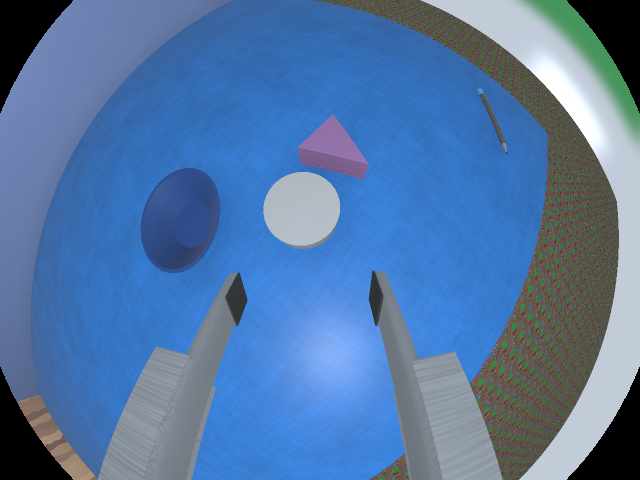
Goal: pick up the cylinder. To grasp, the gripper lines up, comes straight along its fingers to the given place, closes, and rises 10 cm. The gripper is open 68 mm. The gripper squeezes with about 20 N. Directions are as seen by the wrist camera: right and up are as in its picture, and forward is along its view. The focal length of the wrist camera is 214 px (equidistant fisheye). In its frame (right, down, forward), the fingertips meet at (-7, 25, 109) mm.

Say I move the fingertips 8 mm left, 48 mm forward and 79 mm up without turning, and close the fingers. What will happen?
The fingers miss it, and close on air.
